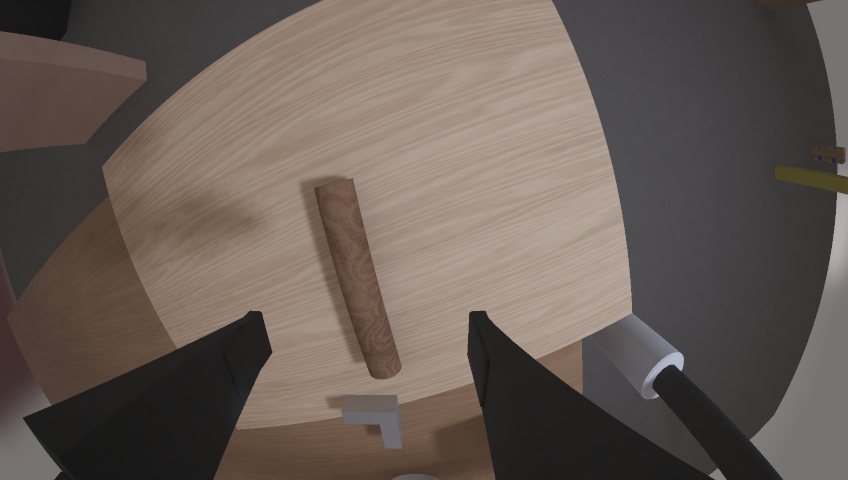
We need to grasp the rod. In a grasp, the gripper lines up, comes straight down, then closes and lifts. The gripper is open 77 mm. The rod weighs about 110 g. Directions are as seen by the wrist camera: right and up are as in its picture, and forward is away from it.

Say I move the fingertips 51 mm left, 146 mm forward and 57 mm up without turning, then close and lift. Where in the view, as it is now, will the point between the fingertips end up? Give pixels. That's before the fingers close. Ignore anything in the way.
(336, 214)

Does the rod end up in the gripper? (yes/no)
no
